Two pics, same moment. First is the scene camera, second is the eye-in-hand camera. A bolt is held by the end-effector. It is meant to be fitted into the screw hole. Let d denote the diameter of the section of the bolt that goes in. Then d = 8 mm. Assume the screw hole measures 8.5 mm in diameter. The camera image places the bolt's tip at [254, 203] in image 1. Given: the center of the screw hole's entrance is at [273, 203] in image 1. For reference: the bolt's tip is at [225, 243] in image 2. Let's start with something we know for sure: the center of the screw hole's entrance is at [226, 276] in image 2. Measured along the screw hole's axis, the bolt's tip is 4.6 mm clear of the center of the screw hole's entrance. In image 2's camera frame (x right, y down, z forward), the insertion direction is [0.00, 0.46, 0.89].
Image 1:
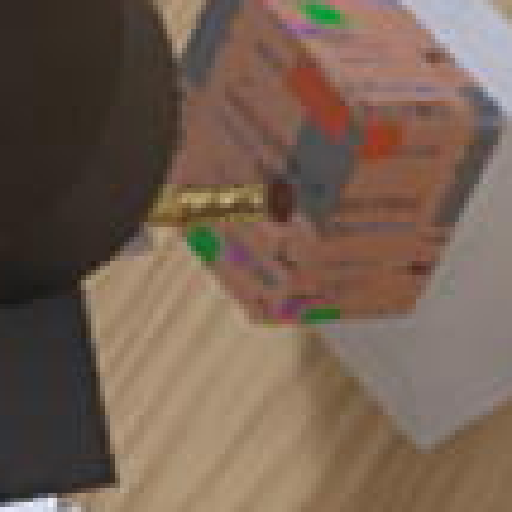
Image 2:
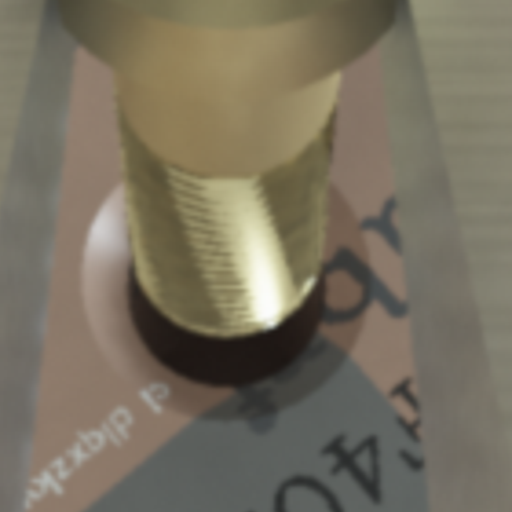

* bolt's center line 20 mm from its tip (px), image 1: [172, 205]
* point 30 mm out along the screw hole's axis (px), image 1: [149, 206]
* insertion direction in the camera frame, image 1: [0.67, -0.12, 0.73]
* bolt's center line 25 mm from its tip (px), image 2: [226, 26]
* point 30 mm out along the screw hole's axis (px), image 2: [226, 23]
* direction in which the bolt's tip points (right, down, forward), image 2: [0.00, 0.46, 0.89]
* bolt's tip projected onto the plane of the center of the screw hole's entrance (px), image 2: [225, 275]
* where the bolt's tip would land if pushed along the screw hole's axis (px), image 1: [273, 203]
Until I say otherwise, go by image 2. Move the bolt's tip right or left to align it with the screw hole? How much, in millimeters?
0.0 mm
